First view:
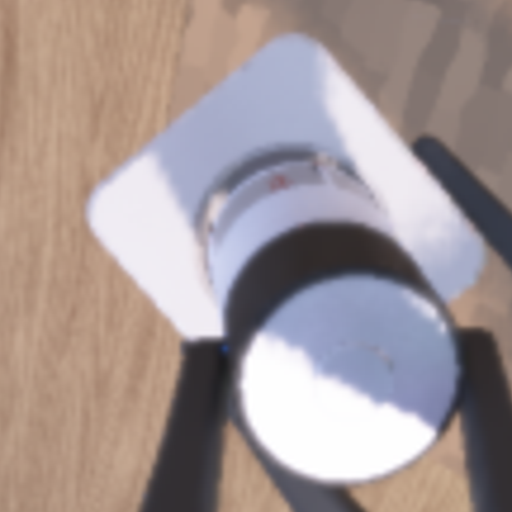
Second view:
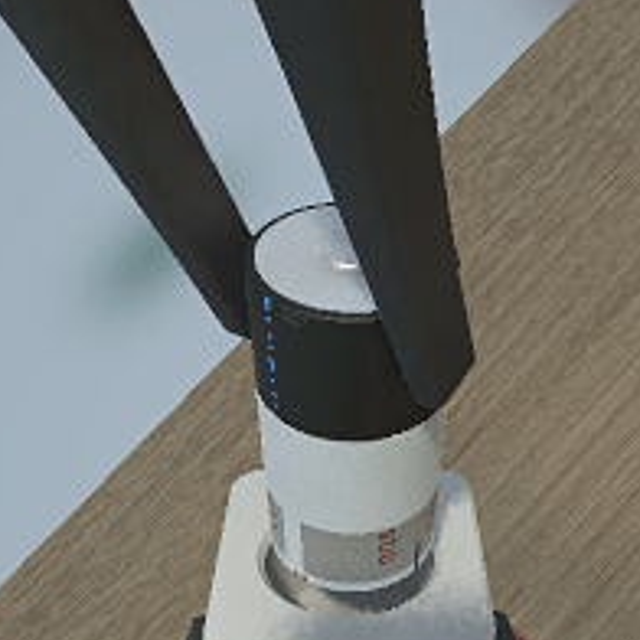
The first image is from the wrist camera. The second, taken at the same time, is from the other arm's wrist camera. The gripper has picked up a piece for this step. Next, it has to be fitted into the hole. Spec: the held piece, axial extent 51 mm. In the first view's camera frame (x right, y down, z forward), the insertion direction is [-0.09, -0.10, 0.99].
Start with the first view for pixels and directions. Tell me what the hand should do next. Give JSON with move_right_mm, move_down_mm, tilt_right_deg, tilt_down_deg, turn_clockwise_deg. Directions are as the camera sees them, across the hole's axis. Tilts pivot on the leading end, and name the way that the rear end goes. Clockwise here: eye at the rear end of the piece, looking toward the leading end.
{"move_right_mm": -0.9, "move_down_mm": -0.2, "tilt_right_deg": -7, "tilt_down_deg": -8, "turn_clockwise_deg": 0}

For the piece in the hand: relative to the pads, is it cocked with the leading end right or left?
Left
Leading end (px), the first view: x=299, y=249
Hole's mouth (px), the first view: x=293, y=242
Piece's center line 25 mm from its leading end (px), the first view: x=322, y=305
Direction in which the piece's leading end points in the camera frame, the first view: [-0.21, -0.24, 0.95]
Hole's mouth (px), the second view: x=349, y=552
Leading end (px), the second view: x=353, y=527
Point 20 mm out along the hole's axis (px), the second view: x=349, y=450
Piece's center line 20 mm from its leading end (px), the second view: x=352, y=436
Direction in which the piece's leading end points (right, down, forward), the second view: [-0.05, 0.69, 0.72]
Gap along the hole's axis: 5.7 mm
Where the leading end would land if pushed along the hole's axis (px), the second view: x=353, y=555
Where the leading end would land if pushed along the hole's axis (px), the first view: x=299, y=243
